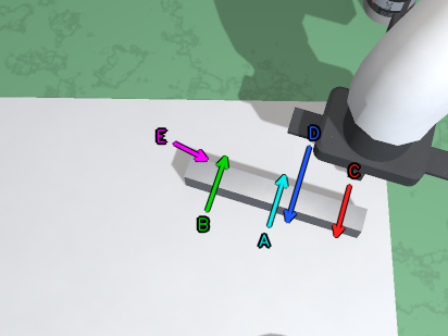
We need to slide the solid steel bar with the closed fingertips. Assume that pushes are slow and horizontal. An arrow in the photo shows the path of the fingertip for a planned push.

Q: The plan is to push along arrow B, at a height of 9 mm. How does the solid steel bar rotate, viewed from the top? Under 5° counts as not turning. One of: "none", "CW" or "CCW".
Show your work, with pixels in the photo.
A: The push goes from (207, 210) to (225, 157).
In the photo, it goes mostly up.
The center of mass is at (274, 196).
The push's line passes left of the center of mass.
Pushing up, left of the center of mass, turns it clockwise.
Answer: CW
